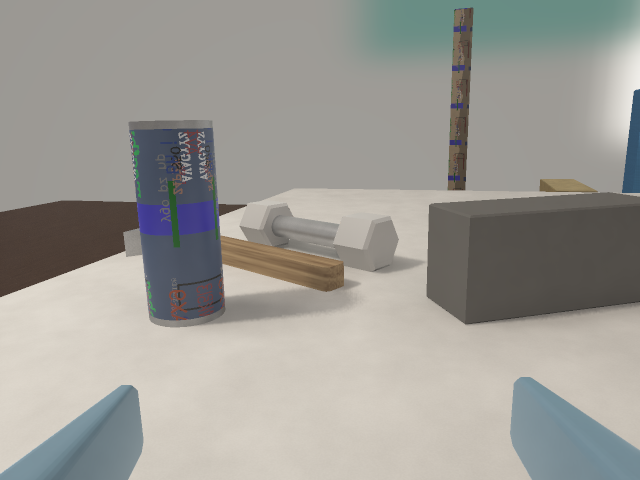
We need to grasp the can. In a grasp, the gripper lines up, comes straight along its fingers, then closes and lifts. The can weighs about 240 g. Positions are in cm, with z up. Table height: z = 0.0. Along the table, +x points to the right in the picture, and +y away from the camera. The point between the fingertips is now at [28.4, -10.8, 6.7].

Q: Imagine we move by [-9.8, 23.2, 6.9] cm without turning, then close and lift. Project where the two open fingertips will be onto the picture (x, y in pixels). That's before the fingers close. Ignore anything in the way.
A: [106, 119] and [230, 117]

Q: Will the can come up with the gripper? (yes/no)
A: yes

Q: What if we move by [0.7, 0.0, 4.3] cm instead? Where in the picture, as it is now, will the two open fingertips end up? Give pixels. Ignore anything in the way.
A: [154, 221] and [563, 212]

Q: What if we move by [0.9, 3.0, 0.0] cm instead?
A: [213, 354] and [505, 348]
